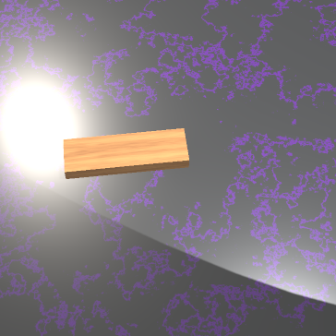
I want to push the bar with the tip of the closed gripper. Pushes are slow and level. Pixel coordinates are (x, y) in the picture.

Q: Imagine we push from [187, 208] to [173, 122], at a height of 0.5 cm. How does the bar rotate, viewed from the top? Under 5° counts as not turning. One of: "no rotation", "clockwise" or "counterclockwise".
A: counterclockwise
